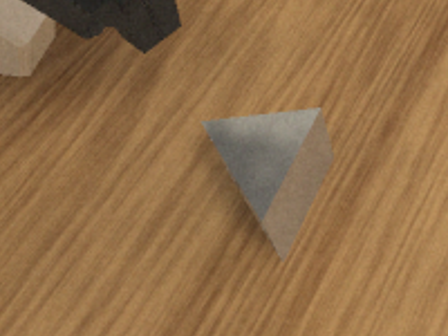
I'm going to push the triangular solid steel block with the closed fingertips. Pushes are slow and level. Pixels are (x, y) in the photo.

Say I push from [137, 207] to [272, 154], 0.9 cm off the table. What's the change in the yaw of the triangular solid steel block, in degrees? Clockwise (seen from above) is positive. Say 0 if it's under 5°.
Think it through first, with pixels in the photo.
In the photo, it goes mostly right.
The center of mass is at [272, 172]. Projected to the push's height, it's at [277, 184].
The push's line passes above the center of mass.
Pushing right, above the center of mass, turns it clockwise.
Answer: 71
